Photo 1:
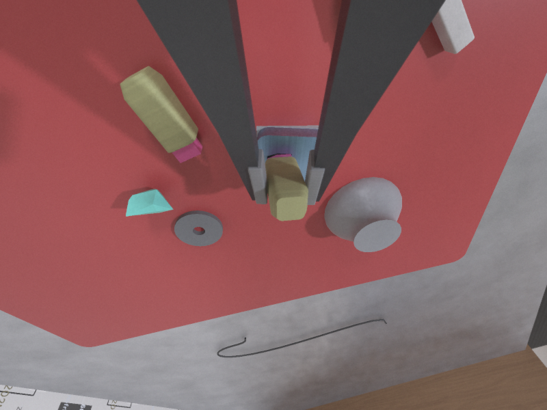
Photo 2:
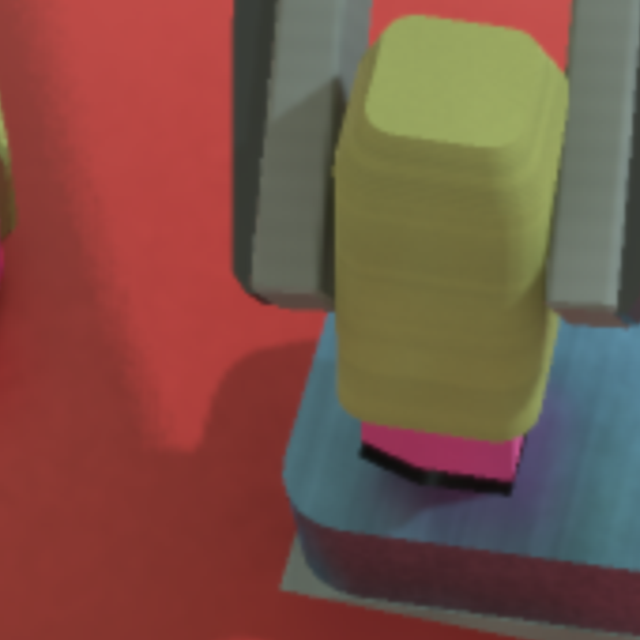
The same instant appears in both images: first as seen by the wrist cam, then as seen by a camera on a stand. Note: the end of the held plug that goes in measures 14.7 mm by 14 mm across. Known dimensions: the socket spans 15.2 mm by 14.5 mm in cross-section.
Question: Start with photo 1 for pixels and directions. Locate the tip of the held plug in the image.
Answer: (279, 164)
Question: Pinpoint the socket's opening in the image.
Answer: (278, 163)
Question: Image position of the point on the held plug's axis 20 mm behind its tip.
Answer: (283, 180)
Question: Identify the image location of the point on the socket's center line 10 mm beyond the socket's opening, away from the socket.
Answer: (279, 172)
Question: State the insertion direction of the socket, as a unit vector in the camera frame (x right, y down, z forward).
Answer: [0.00, -0.66, 0.75]
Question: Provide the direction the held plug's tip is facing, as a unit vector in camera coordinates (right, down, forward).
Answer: [-0.11, -0.59, 0.80]
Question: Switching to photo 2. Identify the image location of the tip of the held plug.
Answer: (448, 412)
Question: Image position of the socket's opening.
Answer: (449, 422)
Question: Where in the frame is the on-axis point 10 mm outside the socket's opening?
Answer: (436, 361)
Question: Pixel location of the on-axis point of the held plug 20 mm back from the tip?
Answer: (450, 276)
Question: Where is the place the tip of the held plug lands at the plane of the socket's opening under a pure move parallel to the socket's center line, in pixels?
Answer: (450, 421)
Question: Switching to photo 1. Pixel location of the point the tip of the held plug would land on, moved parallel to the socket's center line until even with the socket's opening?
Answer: (279, 163)
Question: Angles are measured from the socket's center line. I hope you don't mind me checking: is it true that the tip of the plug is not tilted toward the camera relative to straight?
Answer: Yes
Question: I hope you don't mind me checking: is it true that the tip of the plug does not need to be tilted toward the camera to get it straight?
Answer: No
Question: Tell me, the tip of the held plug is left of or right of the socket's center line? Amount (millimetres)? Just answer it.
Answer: 0 mm
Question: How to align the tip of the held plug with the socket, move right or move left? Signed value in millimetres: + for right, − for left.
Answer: 0
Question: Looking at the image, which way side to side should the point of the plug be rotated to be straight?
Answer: Right
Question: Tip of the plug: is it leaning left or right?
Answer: Left.
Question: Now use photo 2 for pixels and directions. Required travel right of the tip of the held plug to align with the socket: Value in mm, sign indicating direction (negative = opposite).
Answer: 0
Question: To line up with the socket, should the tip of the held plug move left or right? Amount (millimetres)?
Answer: 0 mm
